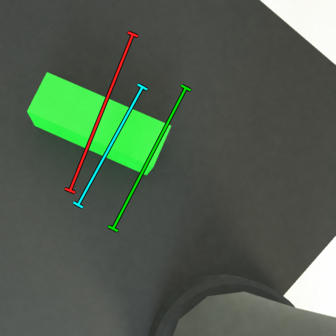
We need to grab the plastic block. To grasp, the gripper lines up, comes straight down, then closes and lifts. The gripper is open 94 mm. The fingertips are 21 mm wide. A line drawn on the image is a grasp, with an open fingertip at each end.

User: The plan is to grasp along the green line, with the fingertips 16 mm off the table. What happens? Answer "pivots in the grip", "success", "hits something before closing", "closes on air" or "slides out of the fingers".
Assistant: success
